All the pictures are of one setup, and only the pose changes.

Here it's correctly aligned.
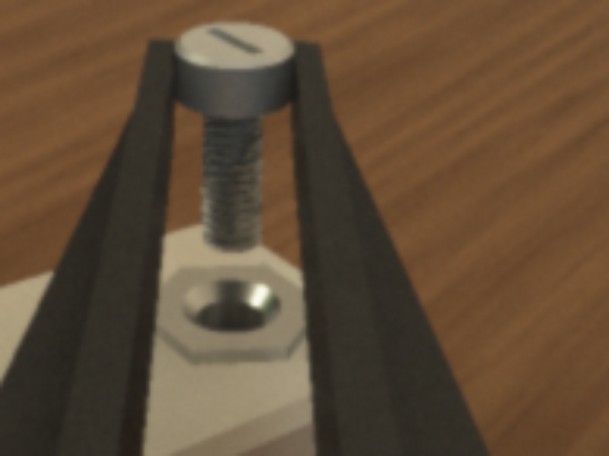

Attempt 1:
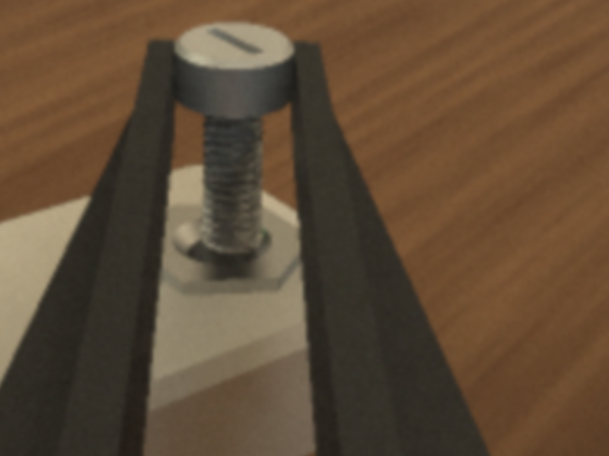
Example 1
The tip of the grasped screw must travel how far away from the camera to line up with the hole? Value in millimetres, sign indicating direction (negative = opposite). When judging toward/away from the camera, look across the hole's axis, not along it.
2.6
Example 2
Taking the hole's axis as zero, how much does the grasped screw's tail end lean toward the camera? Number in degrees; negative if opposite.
-0.4
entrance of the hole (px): [222, 239]
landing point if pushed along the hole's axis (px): [231, 249]

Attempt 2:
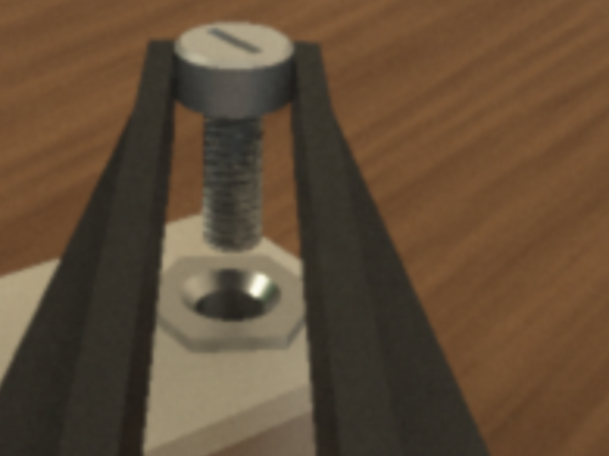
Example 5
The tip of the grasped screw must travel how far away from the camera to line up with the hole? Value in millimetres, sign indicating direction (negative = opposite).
0.0
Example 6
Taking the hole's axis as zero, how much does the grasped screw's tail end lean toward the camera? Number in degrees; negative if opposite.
0.0
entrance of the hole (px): [230, 294]
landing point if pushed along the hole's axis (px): [231, 294]

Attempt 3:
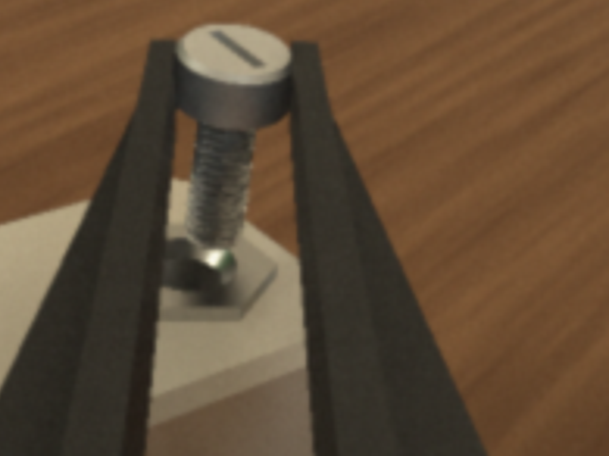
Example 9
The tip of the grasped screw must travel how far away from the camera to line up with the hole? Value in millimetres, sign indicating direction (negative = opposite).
-2.4
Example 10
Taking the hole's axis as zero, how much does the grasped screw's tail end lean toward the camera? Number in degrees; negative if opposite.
4.4
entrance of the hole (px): [186, 263]
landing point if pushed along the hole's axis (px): [211, 254]

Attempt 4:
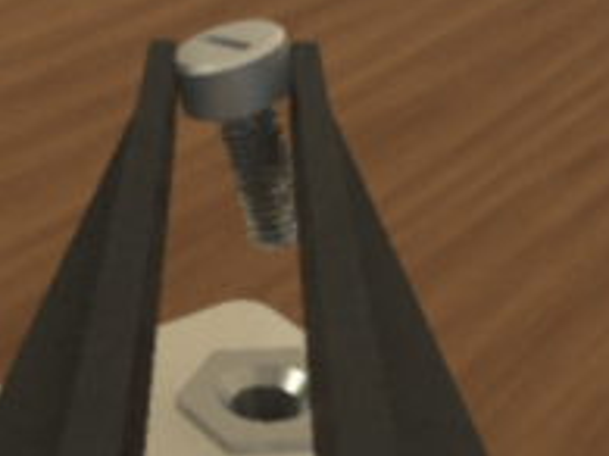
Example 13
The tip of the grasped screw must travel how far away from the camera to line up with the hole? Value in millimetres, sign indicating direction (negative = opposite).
-0.7
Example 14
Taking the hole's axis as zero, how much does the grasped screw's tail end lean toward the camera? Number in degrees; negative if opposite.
-0.1
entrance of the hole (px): [266, 392]
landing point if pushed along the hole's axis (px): [278, 389]

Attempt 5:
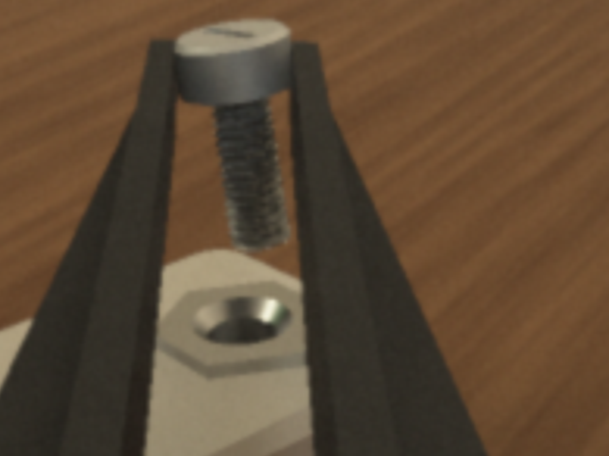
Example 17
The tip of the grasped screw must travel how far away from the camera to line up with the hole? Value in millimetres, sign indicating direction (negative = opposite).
1.9
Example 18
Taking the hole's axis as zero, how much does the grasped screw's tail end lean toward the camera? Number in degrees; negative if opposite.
-4.1
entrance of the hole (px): [241, 320]
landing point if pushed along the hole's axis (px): [267, 325]

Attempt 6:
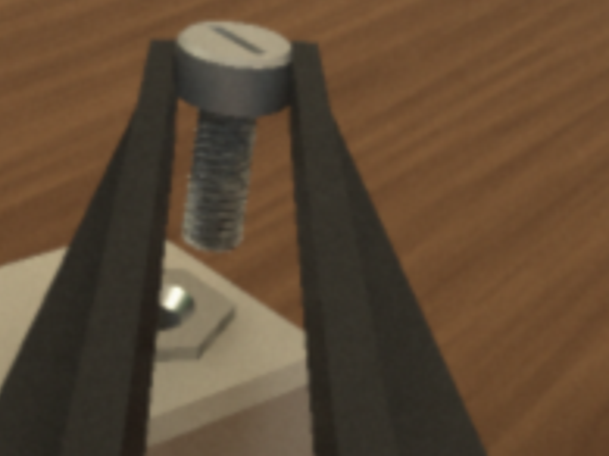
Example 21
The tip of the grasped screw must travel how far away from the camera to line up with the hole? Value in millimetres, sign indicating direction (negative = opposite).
0.4
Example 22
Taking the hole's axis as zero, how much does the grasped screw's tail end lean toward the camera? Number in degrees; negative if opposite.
0.9
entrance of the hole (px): [145, 306]
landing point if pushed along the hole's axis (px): [210, 308]

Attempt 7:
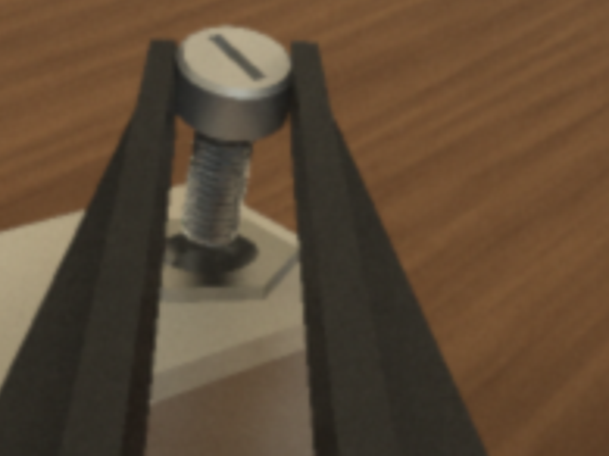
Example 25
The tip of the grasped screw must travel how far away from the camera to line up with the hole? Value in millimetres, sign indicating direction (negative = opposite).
-4.2
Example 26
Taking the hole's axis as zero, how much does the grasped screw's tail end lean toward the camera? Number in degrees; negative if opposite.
16.1
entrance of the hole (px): [207, 250]
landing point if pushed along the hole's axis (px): [209, 237]
